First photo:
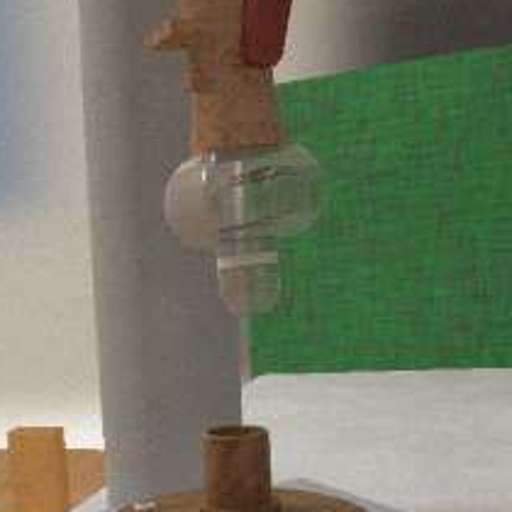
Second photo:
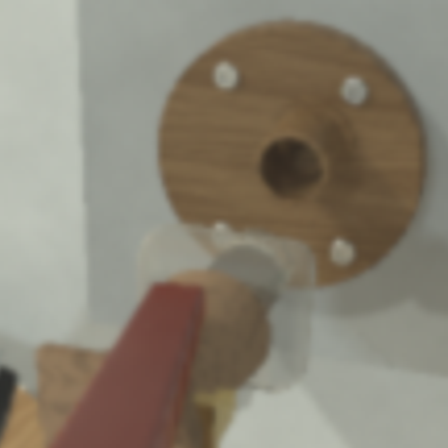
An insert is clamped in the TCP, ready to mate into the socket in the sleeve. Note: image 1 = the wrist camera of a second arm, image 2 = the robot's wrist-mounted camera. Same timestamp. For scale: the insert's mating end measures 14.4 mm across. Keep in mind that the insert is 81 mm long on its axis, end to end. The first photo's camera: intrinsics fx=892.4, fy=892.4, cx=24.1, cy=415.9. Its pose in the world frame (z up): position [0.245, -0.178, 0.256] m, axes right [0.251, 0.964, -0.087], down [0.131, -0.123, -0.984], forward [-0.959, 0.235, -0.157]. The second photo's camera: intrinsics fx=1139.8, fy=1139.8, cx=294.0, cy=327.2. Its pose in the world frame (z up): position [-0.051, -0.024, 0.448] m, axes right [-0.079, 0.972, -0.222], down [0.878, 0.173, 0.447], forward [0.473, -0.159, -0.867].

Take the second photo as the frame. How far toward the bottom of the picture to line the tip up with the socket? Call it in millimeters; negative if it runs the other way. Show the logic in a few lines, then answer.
Tip at (265, 253), socket at (290, 169)
Gap along the axis ≈ 30.1 mm
Pushed straight in, it lands at (298, 201)
Its miss has a component of 32.1 px toward the bottom of the picture
Scale that way ≈ 4.2 px/mm
Offset = 32.1 / 4.2 = 7.6 mm
=> -7.6
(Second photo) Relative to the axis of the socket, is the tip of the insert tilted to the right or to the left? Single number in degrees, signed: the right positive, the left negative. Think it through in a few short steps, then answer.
Tip at (265, 253)
30 mm back along its center line: (222, 310)
If it were straight, that would be at (225, 318)
The difference has a component of 2.2 px to the left
At about 5.36 px/mm, that's 2.2 / 5.36 = 0.4 mm
Its rear end leans asin(0.4 / 30) = 1° that way, so its tip points to the right
=> 1
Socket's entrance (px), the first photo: (235, 430)
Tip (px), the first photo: (252, 313)
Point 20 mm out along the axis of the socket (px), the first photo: (231, 353)
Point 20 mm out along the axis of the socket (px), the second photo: (269, 200)
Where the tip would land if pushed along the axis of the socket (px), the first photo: (257, 434)
